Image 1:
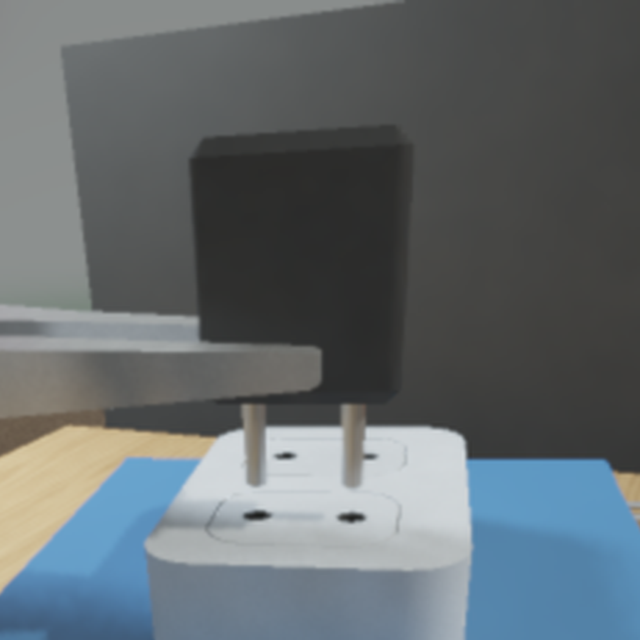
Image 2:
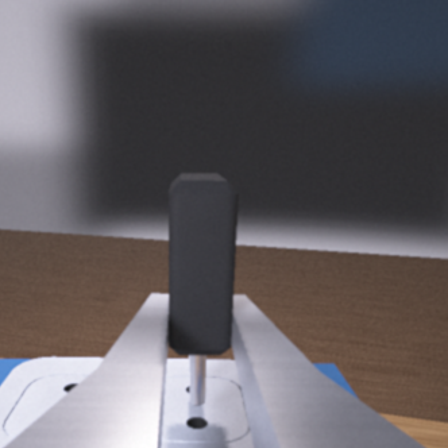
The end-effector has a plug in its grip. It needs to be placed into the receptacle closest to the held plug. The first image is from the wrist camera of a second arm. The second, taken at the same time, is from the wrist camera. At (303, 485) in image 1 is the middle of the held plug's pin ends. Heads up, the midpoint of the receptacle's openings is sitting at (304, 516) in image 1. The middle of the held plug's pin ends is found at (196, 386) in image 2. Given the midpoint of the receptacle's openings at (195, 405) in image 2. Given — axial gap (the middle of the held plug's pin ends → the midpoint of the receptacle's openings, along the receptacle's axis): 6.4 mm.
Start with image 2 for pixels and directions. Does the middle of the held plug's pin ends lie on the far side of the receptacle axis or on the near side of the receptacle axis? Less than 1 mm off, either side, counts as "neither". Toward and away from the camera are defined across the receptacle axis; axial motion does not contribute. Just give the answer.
neither
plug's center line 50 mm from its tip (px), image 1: (302, 202)
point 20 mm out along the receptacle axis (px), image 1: (303, 416)
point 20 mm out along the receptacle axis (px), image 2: (197, 344)
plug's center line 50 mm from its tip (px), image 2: (200, 217)
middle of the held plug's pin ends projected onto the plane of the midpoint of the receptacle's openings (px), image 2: (195, 405)
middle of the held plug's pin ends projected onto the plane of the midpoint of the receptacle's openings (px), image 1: (304, 516)
